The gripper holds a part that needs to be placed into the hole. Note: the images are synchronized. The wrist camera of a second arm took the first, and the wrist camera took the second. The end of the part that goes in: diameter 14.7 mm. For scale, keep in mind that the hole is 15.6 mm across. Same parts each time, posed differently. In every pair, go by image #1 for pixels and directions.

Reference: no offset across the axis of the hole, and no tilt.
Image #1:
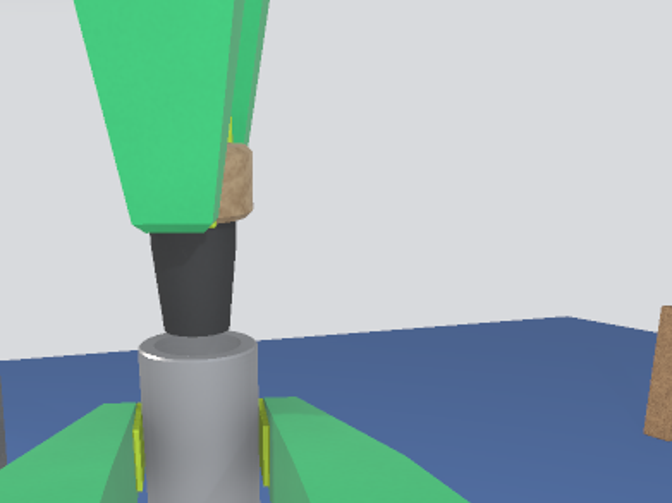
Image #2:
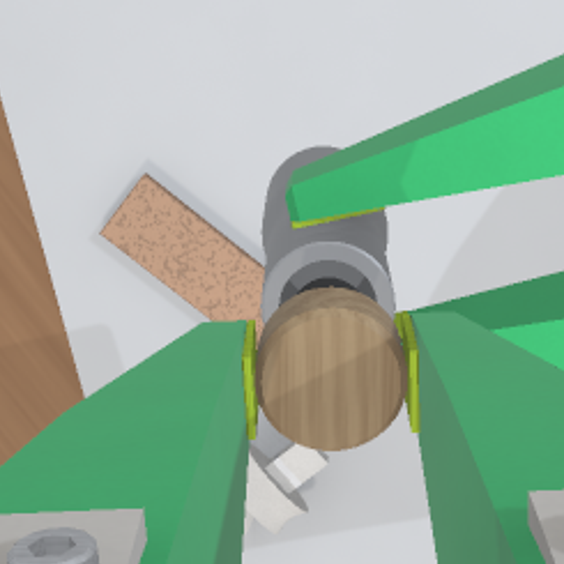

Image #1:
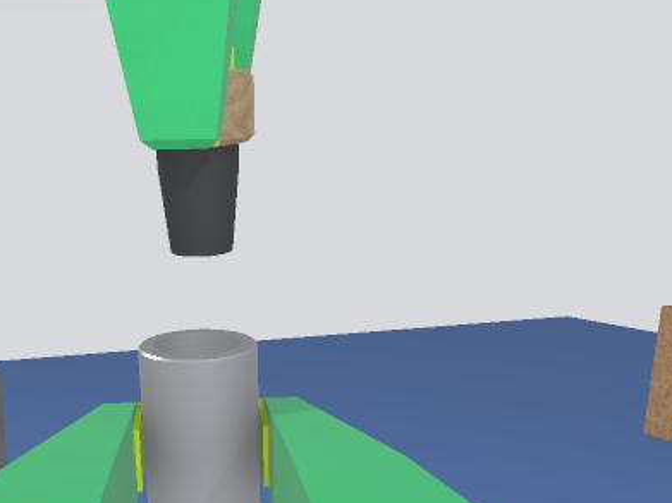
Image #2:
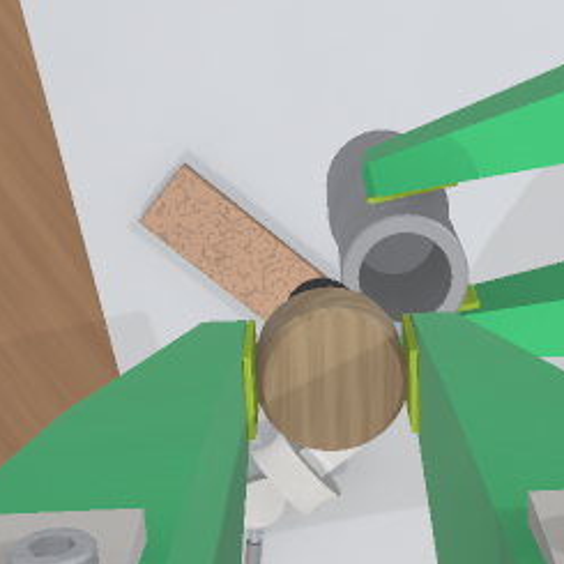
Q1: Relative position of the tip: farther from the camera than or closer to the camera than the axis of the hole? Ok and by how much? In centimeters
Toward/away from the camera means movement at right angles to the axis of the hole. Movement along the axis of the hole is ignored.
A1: Farther, 1.4 cm

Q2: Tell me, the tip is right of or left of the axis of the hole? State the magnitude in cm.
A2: Right, 0.1 cm

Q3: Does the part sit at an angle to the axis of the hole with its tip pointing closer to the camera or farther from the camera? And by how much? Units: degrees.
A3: Farther, 2.4°

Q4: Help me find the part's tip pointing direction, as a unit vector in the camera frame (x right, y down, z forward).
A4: [0.04, 0.90, 0.43]

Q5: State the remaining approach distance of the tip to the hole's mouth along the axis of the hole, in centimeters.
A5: 1.4 cm

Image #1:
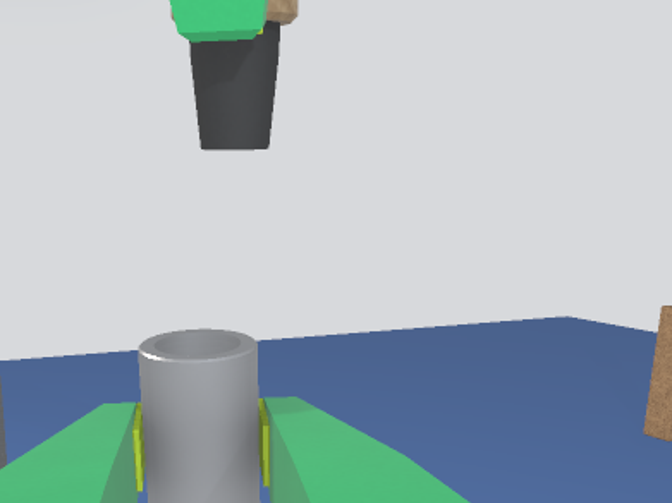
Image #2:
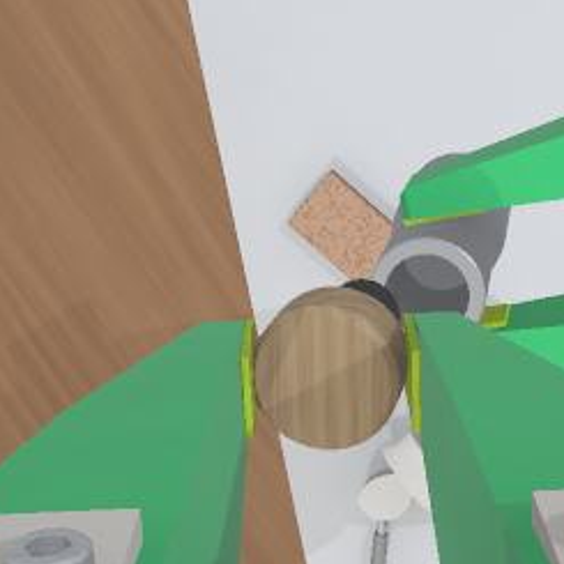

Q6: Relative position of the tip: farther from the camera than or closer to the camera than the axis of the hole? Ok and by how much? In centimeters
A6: Farther, 0.5 cm

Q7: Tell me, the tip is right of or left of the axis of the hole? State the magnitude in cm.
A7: Right, 0.8 cm

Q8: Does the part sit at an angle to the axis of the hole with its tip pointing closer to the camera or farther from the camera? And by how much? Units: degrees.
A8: Closer, 1.5°

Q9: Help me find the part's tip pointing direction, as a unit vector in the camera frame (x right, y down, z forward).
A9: [0.01, 0.93, 0.36]

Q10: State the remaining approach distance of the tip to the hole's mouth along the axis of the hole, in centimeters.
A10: 3.2 cm

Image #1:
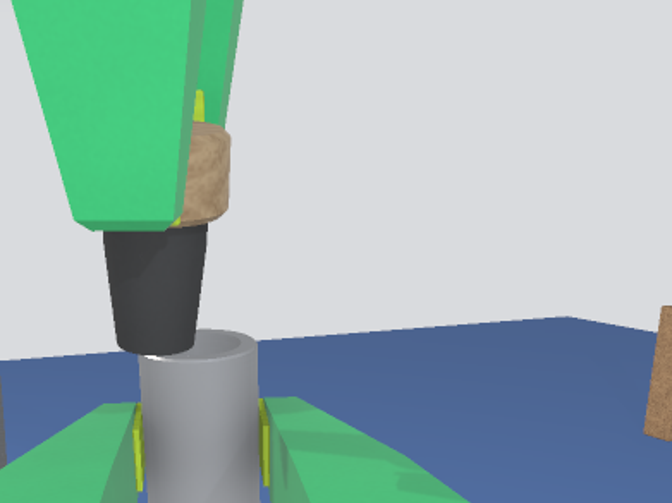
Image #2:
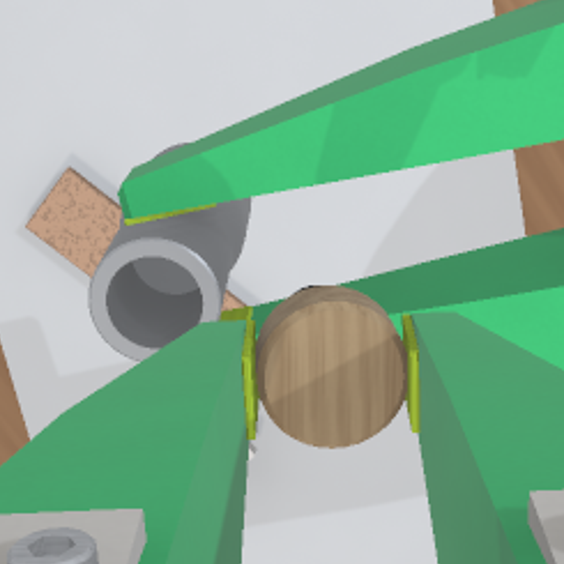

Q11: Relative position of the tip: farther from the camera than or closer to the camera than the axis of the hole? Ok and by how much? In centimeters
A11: Closer, 2.5 cm

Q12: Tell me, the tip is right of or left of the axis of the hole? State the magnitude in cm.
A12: Left, 0.7 cm

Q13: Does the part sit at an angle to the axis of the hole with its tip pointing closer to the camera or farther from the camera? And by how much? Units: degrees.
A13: Farther, 4.9°

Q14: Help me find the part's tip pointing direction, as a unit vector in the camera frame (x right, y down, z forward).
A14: [-0.03, 0.89, 0.46]

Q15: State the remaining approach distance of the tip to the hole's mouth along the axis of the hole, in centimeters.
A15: 0.7 cm

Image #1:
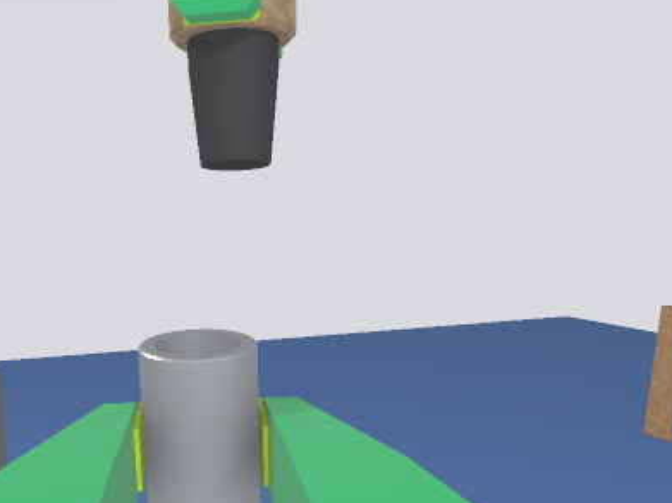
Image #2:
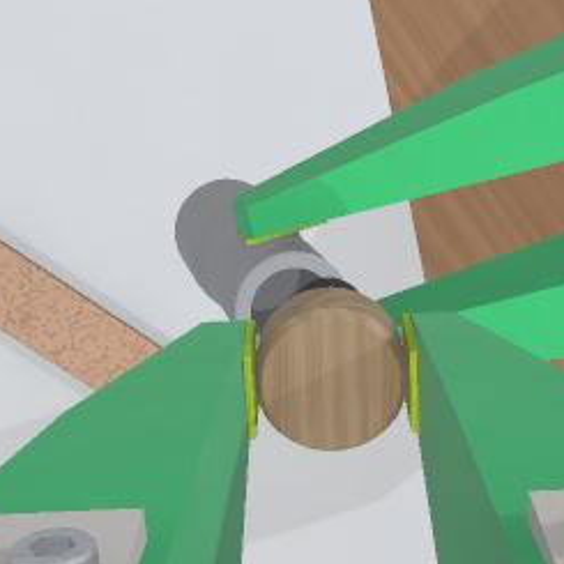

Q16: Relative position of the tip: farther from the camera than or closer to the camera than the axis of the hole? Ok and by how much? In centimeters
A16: Closer, 0.1 cm

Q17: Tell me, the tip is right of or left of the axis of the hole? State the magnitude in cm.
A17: Right, 0.7 cm

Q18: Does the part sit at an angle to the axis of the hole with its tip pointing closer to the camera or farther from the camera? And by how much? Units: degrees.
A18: Closer, 13.3°

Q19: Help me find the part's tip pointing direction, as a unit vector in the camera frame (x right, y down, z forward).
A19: [0.03, 0.99, 0.16]

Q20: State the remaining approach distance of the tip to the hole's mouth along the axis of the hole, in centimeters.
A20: 3.0 cm
